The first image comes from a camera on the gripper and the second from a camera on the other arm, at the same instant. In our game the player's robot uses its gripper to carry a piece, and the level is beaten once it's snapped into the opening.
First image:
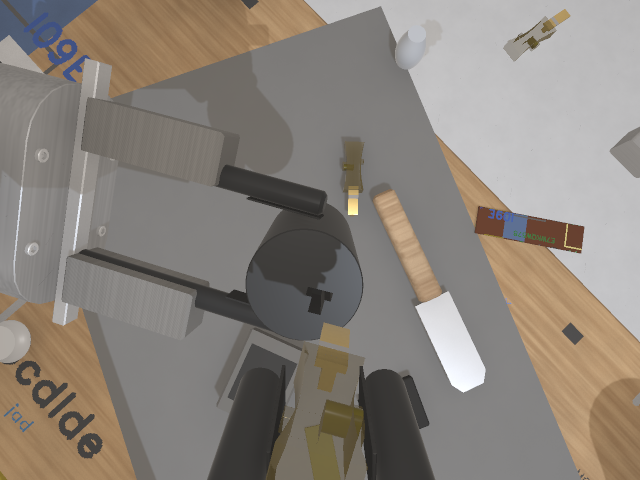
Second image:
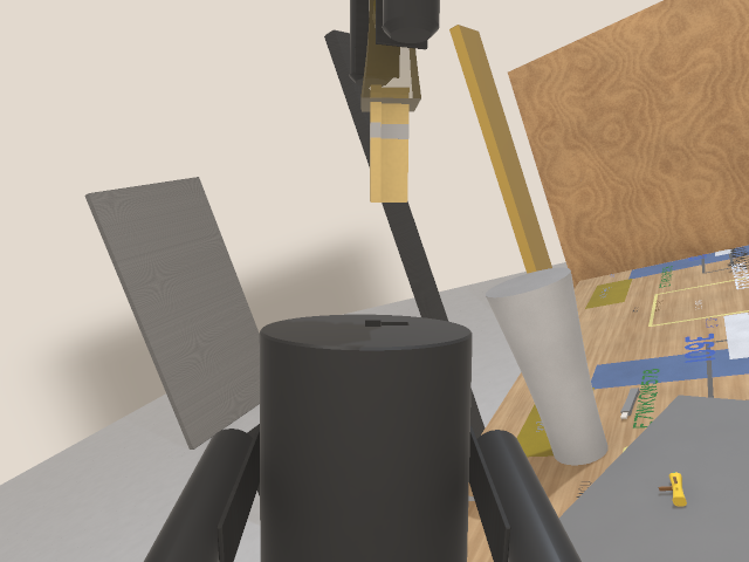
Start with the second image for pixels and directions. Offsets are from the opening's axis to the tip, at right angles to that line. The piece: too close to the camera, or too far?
Too far
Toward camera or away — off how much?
5 mm away from the camera.
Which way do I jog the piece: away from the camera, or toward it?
toward
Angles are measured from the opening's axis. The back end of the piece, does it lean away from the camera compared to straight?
No
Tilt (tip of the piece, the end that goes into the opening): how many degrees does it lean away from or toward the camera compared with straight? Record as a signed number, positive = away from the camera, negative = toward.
4.7°
